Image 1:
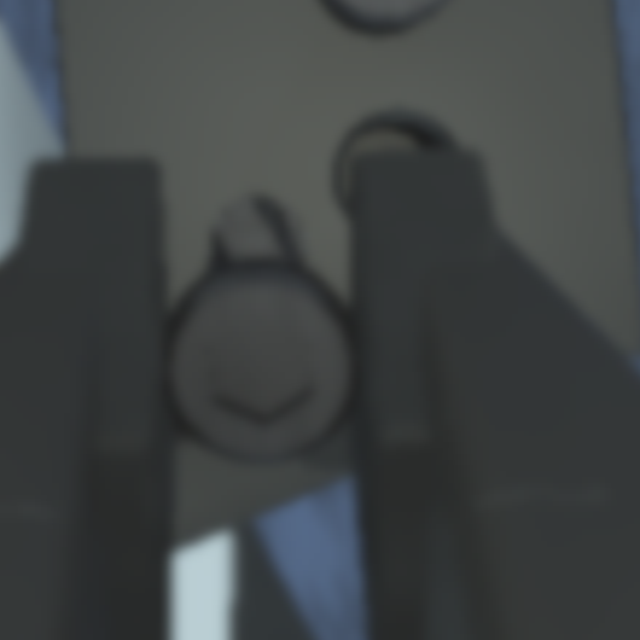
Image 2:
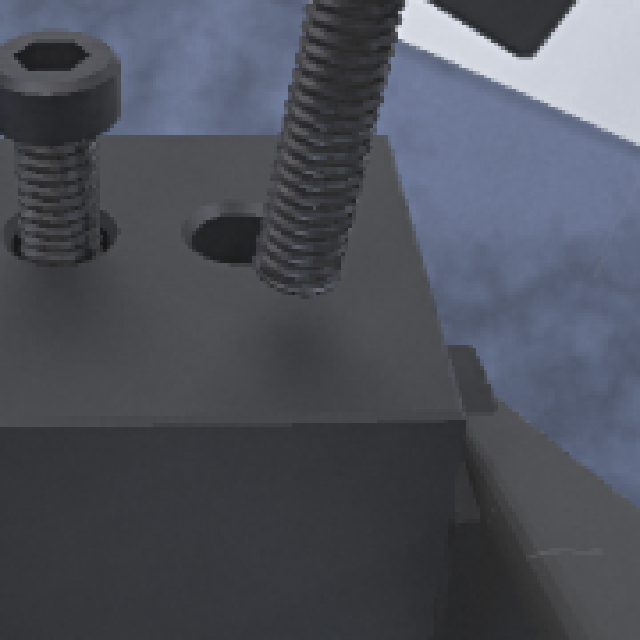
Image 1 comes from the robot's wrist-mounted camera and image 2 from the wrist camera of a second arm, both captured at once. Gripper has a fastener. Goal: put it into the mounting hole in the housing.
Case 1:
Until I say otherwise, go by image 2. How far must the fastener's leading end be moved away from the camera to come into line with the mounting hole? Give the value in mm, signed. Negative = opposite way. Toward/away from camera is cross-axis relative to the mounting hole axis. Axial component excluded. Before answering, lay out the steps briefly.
Leading end at (295, 272), mounting hole at (240, 231)
Gap along the axis ≈ 2.7 mm
Pushed straight in, it lands at (293, 305)
Its miss has a component of 71.4 px closer to the camera
Scale that way ≈ 8.06 px/mm
Offset = 71.4 / 8.06 = 8.9 mm
Answer: 8.9
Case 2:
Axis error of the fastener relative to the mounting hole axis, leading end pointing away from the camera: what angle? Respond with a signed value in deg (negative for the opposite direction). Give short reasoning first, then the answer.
Leading end at (295, 272)
10 mm back along its center line: (325, 142)
If it were straight, that would be at (302, 141)
The difference has a component of 1.4 px farther from the camera
At about 7.81 px/mm, that's 1.4 / 7.81 = 0.2 mm
Its tail end leans asin(0.2 / 10) = 1° that way, so its leading end points closer to the camera
Answer: -1
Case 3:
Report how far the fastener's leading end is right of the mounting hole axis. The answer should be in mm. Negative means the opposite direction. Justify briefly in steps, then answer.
Leading end at (295, 272), mounting hole at (240, 231)
Gap along the axis ≈ 2.7 mm
Pushed straight in, it lands at (293, 305)
Its miss has a component of 56.4 px right
Scale that way ≈ 14.24 px/mm
Offset = 56.4 / 14.24 = 4.0 mm
Answer: 4.0
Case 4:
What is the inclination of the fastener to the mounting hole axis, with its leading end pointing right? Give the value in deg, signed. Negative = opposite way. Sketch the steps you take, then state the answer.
Leading end at (295, 272)
10 mm back along its center line: (325, 142)
If it were straight, that would be at (302, 141)
The difference has a component of 22.4 px right
At about 15.88 px/mm, that's 22.4 / 15.88 = 1.4 mm
Its tail end leans asin(1.4 / 10) = 8° that way, so its leading end points left
Answer: -8
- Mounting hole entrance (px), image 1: (398, 176)
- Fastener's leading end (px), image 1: (257, 240)
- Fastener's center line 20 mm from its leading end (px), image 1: (259, 300)
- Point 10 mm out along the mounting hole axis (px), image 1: (406, 175)
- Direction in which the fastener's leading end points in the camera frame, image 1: [-0.04, -0.03, 1.00]
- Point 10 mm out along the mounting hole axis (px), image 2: (243, 110)
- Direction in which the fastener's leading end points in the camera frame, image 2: [-0.16, 0.84, 0.52]
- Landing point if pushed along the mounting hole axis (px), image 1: (258, 240)
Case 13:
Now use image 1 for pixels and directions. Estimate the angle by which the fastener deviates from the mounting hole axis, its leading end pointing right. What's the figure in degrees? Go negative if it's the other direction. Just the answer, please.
-1
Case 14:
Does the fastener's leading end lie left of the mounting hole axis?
Yes
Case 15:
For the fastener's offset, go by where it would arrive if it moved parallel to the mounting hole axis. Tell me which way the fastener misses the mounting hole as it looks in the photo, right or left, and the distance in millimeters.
Left, 8.8 millimeters
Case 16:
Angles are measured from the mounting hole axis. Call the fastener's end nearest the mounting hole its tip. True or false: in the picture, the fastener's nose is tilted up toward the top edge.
True
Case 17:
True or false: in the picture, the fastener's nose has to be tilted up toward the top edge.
False
